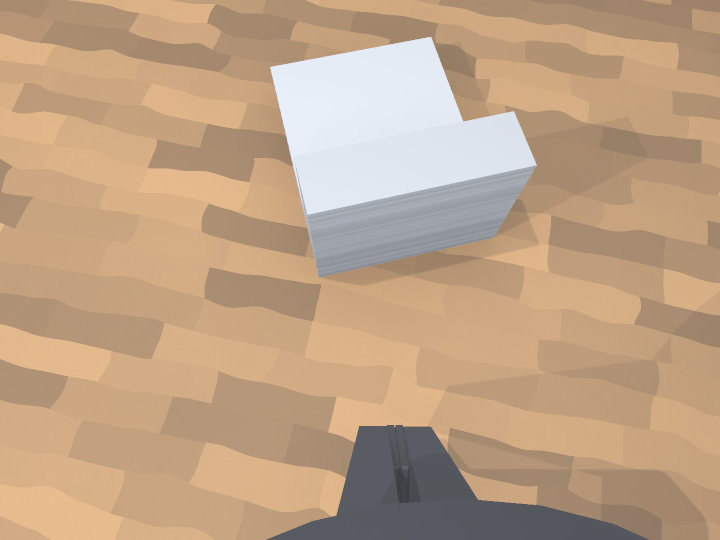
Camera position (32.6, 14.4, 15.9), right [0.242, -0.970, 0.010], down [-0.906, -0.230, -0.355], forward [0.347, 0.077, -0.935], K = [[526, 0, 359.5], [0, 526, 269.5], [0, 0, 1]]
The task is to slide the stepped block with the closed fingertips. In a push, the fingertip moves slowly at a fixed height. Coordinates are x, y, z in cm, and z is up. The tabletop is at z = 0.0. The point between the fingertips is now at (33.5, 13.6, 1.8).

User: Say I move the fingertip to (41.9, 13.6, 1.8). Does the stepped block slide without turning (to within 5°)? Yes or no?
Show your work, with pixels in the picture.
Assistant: The push goes from (394, 443) to (452, 164).
In the picture, it goes mostly up.
The center of mass is at (389, 165). Projected to the push's height, it's at (390, 158).
The push's line passes right of the center of mass.
Pushing up, right of the center of mass, turns it counterclockwise.
Answer: No

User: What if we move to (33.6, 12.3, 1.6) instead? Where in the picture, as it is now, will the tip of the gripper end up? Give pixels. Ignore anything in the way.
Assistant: (443, 449)

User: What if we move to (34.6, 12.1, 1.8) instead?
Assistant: (460, 412)

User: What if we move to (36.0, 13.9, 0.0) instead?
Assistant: (397, 359)

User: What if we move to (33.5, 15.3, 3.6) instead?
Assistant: (325, 420)
